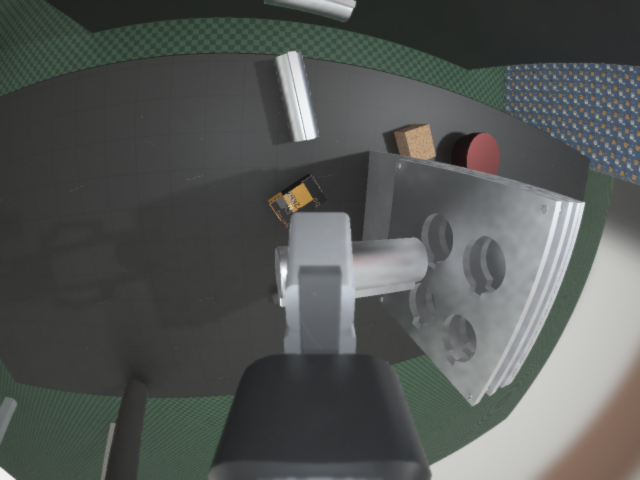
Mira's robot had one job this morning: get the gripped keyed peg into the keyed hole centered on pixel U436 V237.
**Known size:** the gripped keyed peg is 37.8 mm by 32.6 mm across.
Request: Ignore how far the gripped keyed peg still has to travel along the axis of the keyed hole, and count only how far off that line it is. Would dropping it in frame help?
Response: No
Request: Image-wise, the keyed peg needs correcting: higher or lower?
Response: Higher
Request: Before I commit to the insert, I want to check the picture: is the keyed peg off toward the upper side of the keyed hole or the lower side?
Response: It's off toward the lower side in the picture.
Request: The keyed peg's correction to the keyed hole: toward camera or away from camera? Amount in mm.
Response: Toward camera, 17 mm.
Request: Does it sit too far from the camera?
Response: Yes.
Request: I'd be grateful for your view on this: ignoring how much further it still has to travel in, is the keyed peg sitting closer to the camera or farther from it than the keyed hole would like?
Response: farther
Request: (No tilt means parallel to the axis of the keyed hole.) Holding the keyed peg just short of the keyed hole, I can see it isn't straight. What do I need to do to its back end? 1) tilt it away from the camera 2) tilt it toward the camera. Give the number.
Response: 2
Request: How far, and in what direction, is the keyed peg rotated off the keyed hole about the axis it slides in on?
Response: 7 degrees counterclockwise
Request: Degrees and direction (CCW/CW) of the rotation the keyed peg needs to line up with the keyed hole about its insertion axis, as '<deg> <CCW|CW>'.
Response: 7 CW
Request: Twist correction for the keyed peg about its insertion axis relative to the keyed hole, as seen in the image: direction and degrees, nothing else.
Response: clockwise 7°
